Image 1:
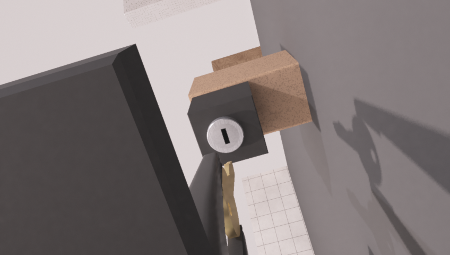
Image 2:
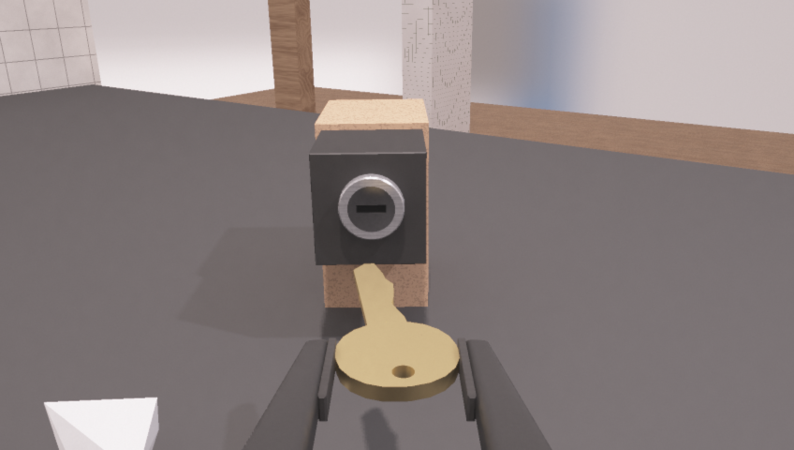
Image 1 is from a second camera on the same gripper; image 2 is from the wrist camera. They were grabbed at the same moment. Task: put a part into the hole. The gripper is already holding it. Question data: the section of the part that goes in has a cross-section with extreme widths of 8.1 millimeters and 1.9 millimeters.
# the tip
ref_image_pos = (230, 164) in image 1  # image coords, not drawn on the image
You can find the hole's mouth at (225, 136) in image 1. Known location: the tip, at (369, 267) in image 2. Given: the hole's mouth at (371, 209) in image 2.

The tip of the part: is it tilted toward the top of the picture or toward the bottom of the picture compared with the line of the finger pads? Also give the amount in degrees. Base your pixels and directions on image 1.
9 deg down

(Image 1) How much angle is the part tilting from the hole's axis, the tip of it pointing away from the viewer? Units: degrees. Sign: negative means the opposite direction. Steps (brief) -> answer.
Tip at (230, 164)
50 mm back along its center line: (225, 212)
If it were straight, that would be at (232, 236)
The difference has a component of 22.1 px toward the viewer
At about 2.84 px/mm, that's 22.1 / 2.84 = 7.8 mm
Its back end leans asin(7.8 / 50) = 9° that way, so its tip points away from the viewer
Answer: +9

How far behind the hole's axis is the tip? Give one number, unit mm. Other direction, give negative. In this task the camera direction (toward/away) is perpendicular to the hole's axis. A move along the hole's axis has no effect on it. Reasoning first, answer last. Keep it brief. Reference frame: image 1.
Image 1: tip at (230, 164), hole at (225, 136)
Image 2: tip at (369, 267), hole at (371, 209)
Let g be the gap along the axis, d the offset away from image 1's camera, and s the offset to the right in image 1
s ≈ 2.1 mm
In image 1 it looks 12.0 mm out along the axis: 0.36 g + 0.93 d - 0.01 s = 12.0
In image 2 it looks 1.1 mm across the axis (right is positive): -0.99 d - 0.14 s = 1.1
Solving: g = 37.0 mm, d = -1.4 mm
Answer: -1.4

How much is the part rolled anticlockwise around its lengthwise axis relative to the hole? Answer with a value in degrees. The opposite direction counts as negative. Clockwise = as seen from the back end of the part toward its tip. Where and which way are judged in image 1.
-1

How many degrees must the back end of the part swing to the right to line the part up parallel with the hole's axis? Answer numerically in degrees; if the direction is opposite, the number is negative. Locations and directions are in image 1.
+2

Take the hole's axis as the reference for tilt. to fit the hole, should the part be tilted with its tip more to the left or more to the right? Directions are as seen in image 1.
left

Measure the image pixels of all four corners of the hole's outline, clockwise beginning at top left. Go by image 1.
(220, 129), (225, 128), (230, 143), (225, 144)

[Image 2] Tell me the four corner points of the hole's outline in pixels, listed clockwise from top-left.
(356, 205), (386, 204), (386, 213), (356, 213)

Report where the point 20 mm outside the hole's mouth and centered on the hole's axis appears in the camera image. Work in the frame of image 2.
(368, 233)

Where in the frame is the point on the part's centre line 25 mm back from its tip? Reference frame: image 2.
(384, 316)

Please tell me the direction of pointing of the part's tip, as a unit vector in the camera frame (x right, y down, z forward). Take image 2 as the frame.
[-0.16, -0.34, 0.93]

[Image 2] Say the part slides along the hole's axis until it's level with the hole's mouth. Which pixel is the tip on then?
(374, 217)

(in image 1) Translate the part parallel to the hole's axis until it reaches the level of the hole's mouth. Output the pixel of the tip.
(229, 133)
